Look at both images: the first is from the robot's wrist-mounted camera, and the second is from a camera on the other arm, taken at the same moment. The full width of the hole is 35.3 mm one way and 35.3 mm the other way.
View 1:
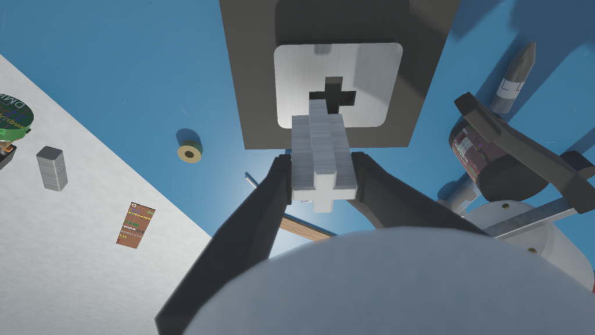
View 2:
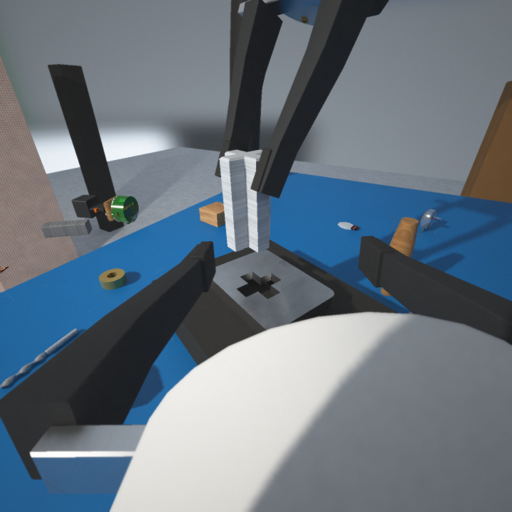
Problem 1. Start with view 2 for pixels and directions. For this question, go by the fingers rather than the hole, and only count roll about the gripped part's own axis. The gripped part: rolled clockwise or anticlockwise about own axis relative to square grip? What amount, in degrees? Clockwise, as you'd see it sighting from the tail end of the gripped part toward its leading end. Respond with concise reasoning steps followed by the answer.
Across its leading end, its midline runs from x=233, y=250 to x=264, y=236
Square in the fingers, that would run from x=233, y=250 to x=264, y=236
So it's rolled about 0°
Answer: 0°
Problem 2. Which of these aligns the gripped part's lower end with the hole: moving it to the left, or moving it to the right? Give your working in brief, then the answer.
Leading end at x=249, y=243, hole at x=259, y=284
Gap along the axis ≈ 30.2 mm
Pushed straight in, it lands at x=249, y=275
Its miss has a component of 9.7 px to the left
Scale that way ≈ 1.25 px/mm
Offset = 9.7 / 1.25 = 7.8 mm
Answer: right
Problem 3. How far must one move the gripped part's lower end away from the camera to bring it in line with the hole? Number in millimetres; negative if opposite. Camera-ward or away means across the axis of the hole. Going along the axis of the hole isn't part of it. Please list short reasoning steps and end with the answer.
View 2: leading end at x=249, y=243, hole at x=259, y=284
View 1: leading end at x=316, y=120, hole at x=332, y=98
Let g be the gap along the axis, d the offset away from view 2's camera, and s the offset to the right in view 2
s ≈ -7.8 mm
In view 2 it looks 31.1 mm out along the axis: 0.8 g + 0.6 d + 0.01 s = 31.1
In view 1 it looks 11.0 mm out along the axis: 0.5 g - 0.7 d - 0.51 s = 11.0
Solving: g = 30.3 mm, d = 11.6 mm
Answer: -11.6
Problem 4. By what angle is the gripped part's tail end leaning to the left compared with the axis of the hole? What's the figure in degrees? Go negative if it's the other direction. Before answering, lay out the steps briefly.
Leading end at x=249, y=243
50 mm back along its center line: x=246, y=177
If it were straight, that would be at x=249, y=177
The difference has a component of 2.4 px to the left
At about 1.5 px/mm, that's 2.4 / 1.5 = 1.6 mm
Its tail end leans asin(1.6 / 50) = 2° that way, so its leading end points to the right
Answer: +2
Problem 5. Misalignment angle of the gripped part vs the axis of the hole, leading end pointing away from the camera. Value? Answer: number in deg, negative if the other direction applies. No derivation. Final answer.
+1
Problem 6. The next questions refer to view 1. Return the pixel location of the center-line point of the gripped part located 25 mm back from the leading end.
x=318, y=144
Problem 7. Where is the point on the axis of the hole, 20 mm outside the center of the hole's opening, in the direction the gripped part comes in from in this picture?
x=335, y=113
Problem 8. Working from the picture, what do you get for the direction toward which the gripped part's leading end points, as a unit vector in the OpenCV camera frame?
[0.01, -0.72, 0.70]
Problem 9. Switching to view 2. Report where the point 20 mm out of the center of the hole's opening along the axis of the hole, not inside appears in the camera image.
x=259, y=262
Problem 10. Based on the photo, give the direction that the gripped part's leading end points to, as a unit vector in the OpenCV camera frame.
[0.02, 0.85, 0.53]
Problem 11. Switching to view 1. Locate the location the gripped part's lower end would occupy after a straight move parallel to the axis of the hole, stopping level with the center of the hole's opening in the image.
x=313, y=97
